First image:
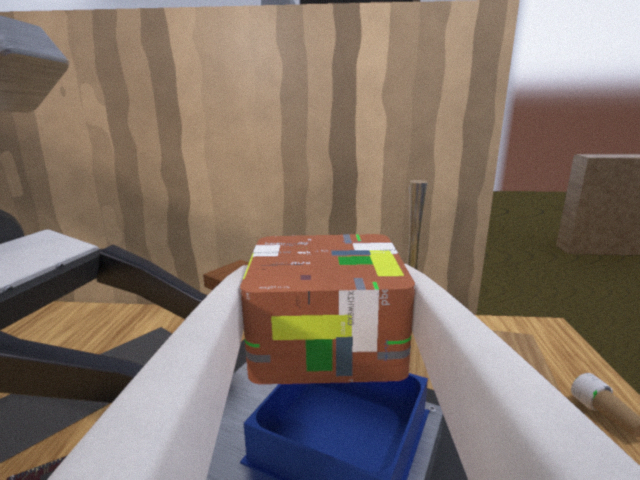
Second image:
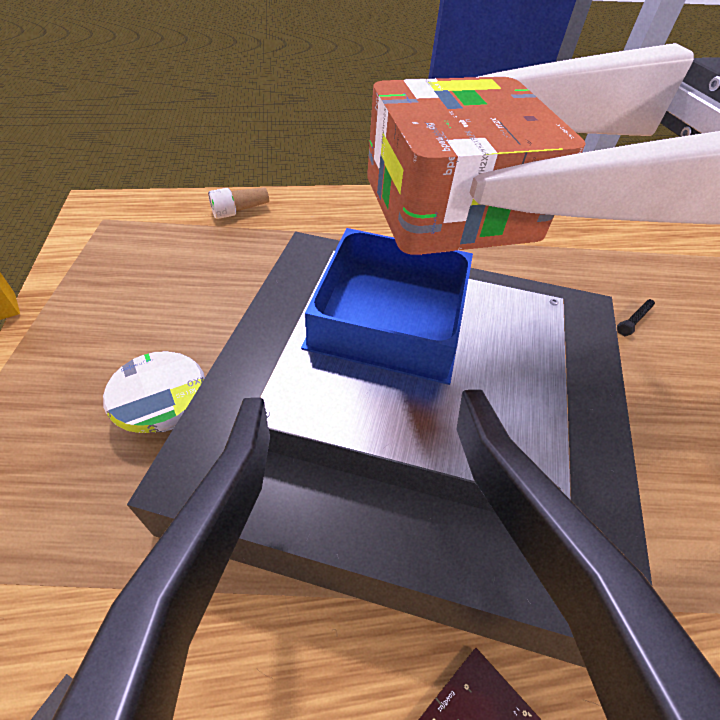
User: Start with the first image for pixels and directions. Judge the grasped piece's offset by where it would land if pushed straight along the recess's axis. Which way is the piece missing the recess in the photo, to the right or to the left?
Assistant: It's missing it to the left.
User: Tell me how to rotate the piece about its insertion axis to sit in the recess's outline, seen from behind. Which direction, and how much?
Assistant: Clockwise, 28 degrees
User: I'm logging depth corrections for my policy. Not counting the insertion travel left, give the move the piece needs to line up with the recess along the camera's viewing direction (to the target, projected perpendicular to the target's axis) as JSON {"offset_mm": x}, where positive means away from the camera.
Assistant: {"offset_mm": 15.5}
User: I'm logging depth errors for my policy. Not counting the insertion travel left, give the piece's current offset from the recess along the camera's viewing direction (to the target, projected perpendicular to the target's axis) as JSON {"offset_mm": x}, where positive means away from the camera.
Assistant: {"offset_mm": -15.5}
